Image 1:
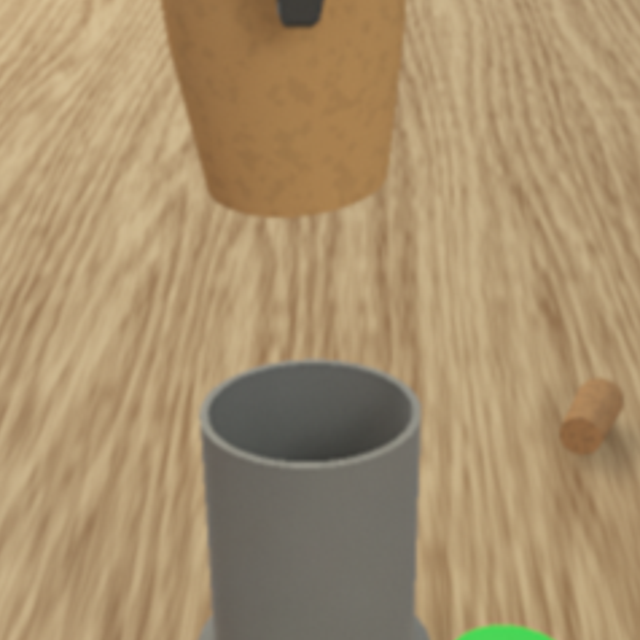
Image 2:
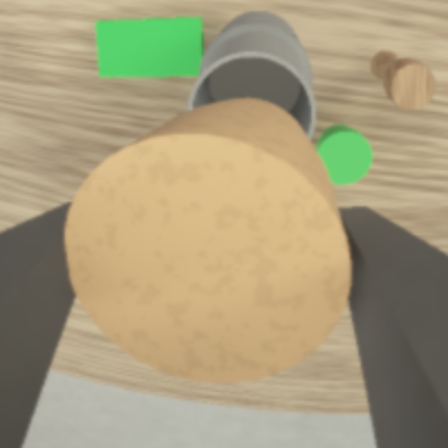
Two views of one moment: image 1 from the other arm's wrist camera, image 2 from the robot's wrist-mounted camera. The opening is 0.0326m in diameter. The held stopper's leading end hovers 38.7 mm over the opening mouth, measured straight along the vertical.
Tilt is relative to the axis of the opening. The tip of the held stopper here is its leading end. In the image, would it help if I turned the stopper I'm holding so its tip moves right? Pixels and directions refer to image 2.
No
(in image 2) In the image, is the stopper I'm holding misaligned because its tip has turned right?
Yes
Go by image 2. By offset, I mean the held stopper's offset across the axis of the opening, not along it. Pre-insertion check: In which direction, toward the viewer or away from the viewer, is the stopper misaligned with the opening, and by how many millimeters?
Toward the viewer, 1.3 mm
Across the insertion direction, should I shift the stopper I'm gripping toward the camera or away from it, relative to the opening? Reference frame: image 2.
I should shift it away from the camera.
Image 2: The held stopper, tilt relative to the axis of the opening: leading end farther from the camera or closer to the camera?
Farther
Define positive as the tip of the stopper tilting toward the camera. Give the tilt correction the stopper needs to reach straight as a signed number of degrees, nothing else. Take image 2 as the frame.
3
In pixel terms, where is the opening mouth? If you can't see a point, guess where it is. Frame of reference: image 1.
(309, 409)
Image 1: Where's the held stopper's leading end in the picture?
(297, 176)
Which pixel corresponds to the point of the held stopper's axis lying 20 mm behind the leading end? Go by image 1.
(286, 40)
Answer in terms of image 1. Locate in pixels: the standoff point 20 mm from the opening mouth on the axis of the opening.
(307, 294)
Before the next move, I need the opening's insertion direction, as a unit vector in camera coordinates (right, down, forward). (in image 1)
[0.06, 0.85, 0.52]
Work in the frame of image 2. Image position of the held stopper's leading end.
(245, 163)
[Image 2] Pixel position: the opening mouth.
(251, 115)
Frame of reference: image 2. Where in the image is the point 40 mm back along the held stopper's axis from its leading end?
(206, 259)
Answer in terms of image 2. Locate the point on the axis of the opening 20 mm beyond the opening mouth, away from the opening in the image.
(248, 139)
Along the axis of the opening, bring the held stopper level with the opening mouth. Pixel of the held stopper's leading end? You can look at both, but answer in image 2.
(251, 111)
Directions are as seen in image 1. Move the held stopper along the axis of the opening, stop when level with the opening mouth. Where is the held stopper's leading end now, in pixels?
(301, 410)
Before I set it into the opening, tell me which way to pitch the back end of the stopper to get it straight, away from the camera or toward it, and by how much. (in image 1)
Away from the camera by 5°
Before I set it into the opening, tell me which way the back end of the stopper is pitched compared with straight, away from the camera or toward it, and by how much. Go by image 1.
Toward the camera by 5°
